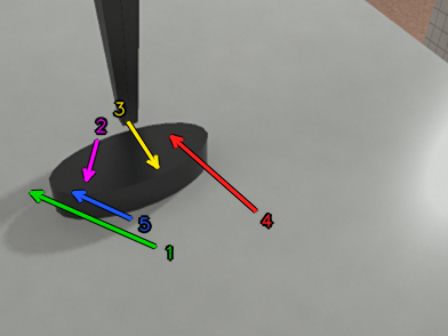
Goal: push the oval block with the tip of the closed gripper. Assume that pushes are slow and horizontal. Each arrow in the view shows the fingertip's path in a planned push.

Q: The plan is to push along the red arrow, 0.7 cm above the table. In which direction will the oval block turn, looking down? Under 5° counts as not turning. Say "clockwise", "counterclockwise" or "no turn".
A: counterclockwise
